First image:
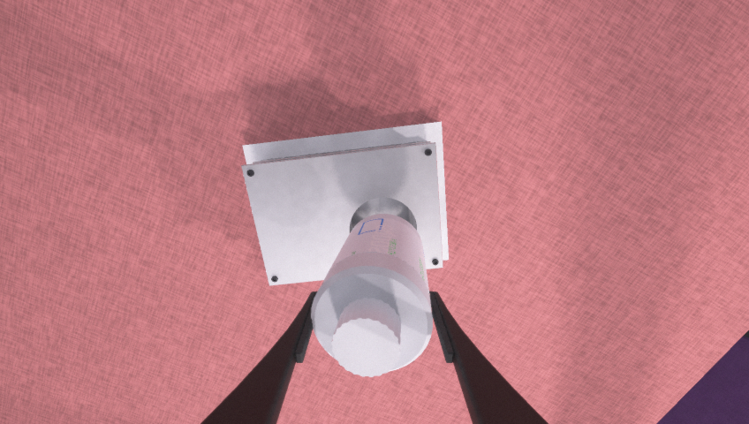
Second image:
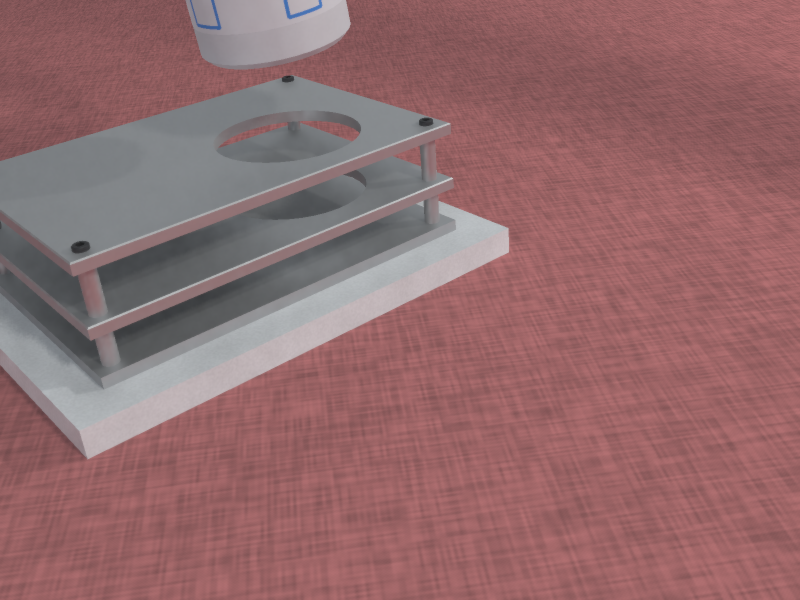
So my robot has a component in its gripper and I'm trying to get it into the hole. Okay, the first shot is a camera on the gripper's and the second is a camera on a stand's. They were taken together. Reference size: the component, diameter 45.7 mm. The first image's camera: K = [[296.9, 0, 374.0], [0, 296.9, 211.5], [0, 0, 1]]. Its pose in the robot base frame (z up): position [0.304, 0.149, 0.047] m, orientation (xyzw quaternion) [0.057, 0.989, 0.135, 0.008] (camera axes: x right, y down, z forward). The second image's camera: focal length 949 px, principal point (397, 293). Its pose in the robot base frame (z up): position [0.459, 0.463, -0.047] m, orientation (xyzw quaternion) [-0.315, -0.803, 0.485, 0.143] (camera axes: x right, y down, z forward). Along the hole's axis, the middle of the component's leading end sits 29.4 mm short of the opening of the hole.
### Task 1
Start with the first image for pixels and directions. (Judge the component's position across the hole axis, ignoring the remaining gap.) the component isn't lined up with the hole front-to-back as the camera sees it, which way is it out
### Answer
back, away from the camera
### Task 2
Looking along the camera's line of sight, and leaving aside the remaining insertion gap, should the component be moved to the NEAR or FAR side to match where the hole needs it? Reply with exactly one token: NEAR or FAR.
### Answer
NEAR
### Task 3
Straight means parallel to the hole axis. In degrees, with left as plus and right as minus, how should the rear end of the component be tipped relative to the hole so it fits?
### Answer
-6°
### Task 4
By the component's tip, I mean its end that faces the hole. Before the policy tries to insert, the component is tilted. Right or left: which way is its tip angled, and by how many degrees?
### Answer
Right, 6 degrees
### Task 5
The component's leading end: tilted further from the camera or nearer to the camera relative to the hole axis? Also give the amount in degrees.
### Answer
1° further
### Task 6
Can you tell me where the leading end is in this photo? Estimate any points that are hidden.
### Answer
(384, 249)
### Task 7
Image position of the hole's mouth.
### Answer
(383, 230)
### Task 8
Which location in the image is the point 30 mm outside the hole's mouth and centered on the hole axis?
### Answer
(384, 247)
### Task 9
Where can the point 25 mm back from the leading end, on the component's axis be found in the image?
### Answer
(380, 268)
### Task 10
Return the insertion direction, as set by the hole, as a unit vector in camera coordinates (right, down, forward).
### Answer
[0.00, -0.27, 0.96]
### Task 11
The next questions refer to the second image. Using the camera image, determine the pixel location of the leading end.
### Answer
(277, 43)
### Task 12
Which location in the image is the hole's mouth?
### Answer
(287, 134)
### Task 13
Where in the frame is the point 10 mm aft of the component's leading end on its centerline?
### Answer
(269, 10)
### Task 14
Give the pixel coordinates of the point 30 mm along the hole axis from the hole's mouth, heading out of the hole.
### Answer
(274, 40)
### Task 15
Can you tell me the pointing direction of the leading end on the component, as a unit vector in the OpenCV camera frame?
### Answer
[0.16, 0.83, 0.53]
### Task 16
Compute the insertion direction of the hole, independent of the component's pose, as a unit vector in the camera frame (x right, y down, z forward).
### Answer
[0.07, 0.87, 0.49]
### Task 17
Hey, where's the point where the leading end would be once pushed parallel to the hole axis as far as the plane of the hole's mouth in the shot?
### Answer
(290, 136)
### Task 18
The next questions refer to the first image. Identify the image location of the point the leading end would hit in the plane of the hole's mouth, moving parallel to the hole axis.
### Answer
(383, 232)
